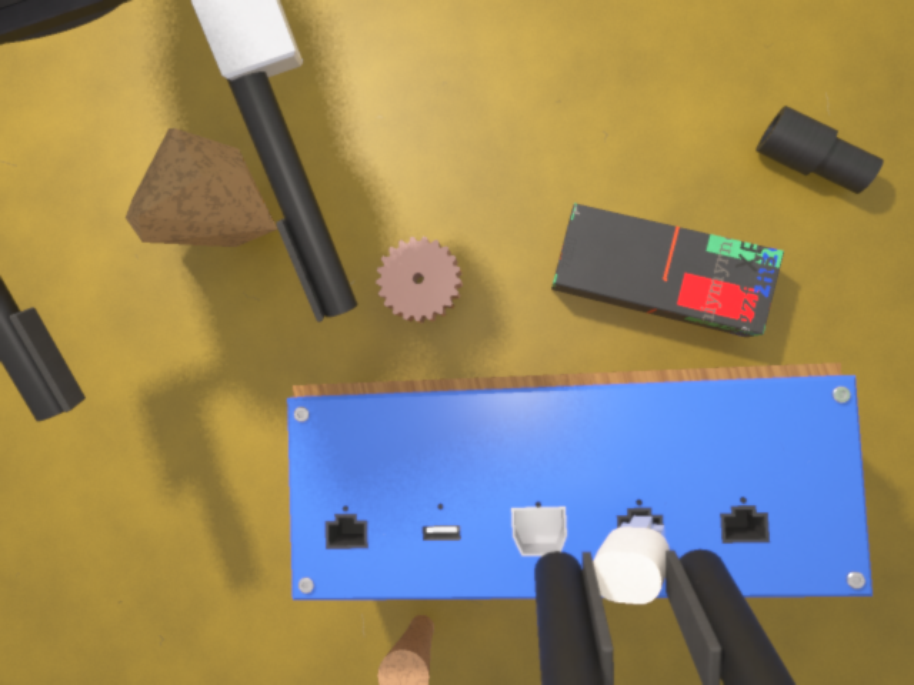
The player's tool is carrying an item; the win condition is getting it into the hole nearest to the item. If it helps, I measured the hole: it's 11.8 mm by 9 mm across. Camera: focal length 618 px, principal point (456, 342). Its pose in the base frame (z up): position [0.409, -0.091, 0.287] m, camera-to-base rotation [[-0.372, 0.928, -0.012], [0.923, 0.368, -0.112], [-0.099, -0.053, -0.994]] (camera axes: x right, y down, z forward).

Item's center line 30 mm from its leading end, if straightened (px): (669, 567)
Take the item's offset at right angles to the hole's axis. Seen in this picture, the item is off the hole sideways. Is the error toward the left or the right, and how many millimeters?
Toward the left, 1 mm
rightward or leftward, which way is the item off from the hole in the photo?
leftward
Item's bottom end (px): (644, 535)
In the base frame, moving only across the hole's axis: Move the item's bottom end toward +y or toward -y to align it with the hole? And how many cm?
+y, 0.2 cm
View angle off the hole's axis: 17 degrees
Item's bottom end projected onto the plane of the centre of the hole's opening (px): (636, 525)
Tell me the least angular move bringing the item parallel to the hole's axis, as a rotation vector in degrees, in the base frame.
[-16, -8, 0]
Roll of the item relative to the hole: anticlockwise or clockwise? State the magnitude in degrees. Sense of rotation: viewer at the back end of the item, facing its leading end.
0 degrees
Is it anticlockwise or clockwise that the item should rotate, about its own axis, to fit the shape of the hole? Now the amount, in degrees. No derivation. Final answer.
0 degrees
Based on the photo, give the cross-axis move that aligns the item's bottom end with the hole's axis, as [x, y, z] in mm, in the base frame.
[0.7, 1.6, 0.0]
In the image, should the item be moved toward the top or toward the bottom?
Bottom
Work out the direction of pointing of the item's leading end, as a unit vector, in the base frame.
[-0.14, 0.27, -0.95]
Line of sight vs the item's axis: 17 degrees
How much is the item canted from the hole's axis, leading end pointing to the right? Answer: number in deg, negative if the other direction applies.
18
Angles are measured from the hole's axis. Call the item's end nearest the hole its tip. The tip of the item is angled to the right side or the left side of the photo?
It is angled to the right side.
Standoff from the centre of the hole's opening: 1.2 cm
